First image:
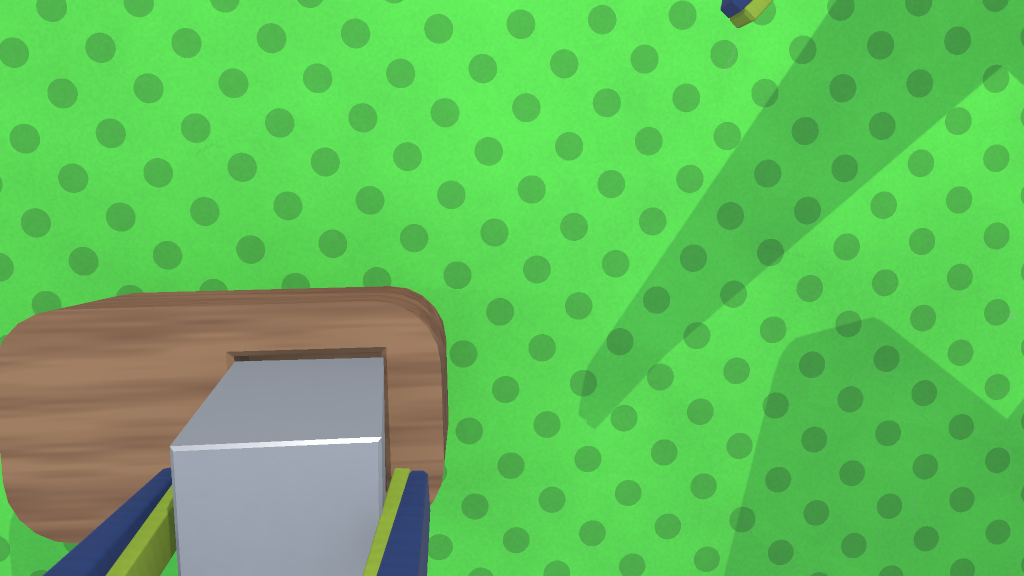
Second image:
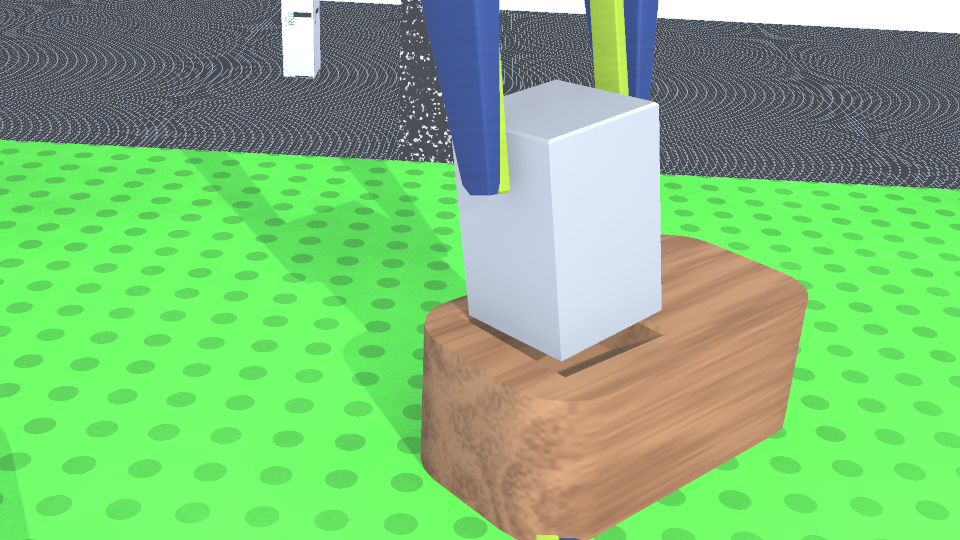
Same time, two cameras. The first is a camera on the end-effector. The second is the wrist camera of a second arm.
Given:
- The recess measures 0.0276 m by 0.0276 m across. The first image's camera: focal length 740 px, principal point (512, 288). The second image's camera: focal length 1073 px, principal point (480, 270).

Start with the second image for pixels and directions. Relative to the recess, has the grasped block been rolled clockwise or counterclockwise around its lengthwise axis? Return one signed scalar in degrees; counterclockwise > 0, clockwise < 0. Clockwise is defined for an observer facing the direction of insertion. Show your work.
Across its tip, its midline runs from (515, 338) to (610, 292)
Matched to the recess, that would run from (516, 339) to (609, 292)
So it's rolled about 2° clockwise
=> -2
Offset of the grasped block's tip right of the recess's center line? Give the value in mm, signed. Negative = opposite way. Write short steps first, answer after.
Tip at (564, 314), recess at (565, 323)
Gap along the axis ≈ 2.4 mm
Pushed straight in, it lands at (563, 325)
Its miss has a component of 1.5 px left
Scale that way ≈ 5.12 px/mm
Offset = 1.5 / 5.12 = 0.3 mm
=> -0.3
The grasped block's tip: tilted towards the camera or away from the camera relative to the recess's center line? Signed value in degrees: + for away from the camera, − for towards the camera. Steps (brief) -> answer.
If it were straight, the grasped block would be seen about 63° from end-on
It's seen about 62° from end-on
Its back end leans 63 - 62 = 1° towards the camera, so its tip points away from the camera
=> 1
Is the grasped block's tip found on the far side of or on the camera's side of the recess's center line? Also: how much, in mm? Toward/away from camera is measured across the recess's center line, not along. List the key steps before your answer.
The second image: tip at (564, 314), recess at (565, 323)
The first image: tip at (312, 427), recess at (310, 426)
Let g be the gap along the axis, d the offset away from the second image's camera, and s the offset to the right in the second image
s ≈ -0.3 mm
In the second image it looks 1.7 mm out along the axis: 0.89 g + 0.46 d = 1.7
In the first image it looks -0.2 mm out along the axis: 0.34 g + 0.93 d - 0.14 s = -0.2
Solving: g = 2.5 mm, d = -1.2 mm
=> 1.2 mm to the camera's side
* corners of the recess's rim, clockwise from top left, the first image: (232, 357), (380, 352), (386, 493), (240, 499)
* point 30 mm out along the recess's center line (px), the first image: (267, 482)
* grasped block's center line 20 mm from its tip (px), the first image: (300, 470)
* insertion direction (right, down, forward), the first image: [-0.06, -0.09, 0.99]
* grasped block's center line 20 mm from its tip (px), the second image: (559, 220)
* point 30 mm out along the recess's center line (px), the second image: (578, 179)
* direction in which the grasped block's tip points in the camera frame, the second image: [0.08, 0.90, 0.43]
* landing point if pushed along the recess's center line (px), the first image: (315, 423)
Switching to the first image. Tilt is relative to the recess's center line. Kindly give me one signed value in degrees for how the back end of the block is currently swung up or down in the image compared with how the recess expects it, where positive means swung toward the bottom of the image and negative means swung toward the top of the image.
+4°
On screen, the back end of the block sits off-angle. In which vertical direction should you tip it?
Up
